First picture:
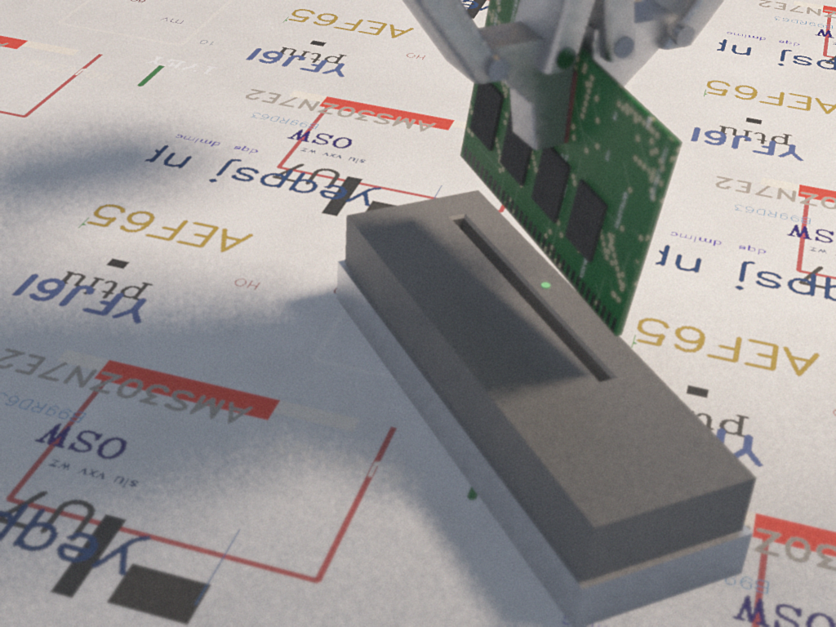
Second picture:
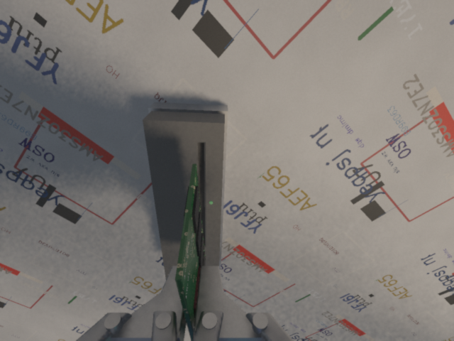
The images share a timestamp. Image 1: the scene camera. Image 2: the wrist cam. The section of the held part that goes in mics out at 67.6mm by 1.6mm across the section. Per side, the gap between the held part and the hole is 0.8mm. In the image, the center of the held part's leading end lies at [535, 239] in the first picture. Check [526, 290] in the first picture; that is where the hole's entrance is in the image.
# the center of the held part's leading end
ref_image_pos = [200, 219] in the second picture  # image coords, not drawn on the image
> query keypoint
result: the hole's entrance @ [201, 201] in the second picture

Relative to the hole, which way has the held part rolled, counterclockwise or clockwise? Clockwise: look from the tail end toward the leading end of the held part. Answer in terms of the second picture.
Counterclockwise
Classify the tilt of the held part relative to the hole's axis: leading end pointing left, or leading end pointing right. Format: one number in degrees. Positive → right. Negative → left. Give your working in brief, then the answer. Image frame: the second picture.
Leading end at [200, 219]
30 mm back along its center line: [195, 279]
If it were straight, that would be at [192, 274]
The difference has a component of 3.9 px right
At about 2.62 px/mm, that's 3.9 / 2.62 = 1.5 mm
Its tail end leans asin(1.5 / 30) = 3° that way, so its leading end points left
=> -3
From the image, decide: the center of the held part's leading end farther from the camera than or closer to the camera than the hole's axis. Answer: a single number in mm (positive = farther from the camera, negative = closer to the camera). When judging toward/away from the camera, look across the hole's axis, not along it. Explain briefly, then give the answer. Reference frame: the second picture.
The second picture: leading end at [200, 219], hole at [201, 201]
The first picture: leading end at [535, 239], hole at [526, 290]
Let g be the gap along the axis, d the offset away from the second picture's camera, and s the offset to the right in the second picture
s ≈ 0.6 mm
In the second picture it looks 8.6 mm out along the axis: 0.62 g + 0.78 d = 8.6
In the first picture it looks 11.5 mm out along the axis: 0.83 g - 0.5 d + 0.24 s = 11.5
Solving: g = 13.7 mm, d = 0.1 mm
=> 0.1
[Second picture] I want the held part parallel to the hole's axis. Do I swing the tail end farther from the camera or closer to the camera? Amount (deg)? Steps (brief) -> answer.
If it were straight, the held part would be seen about 43° from end-on
It's seen about 49° from end-on
Its tail end leans 49 - 43 = 6° farther from the camera, so its leading end points closer to the camera
=> 6° closer
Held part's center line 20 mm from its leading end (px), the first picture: [553, 165]
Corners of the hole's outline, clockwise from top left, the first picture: [452, 217], [463, 215], [612, 376], [600, 379]
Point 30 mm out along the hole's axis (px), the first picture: [540, 175]
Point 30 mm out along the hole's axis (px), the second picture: [195, 245]
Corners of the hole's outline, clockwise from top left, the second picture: [197, 142], [204, 143], [205, 246], [199, 246]
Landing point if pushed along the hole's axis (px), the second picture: [202, 202]
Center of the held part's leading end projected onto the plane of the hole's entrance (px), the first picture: [528, 290]
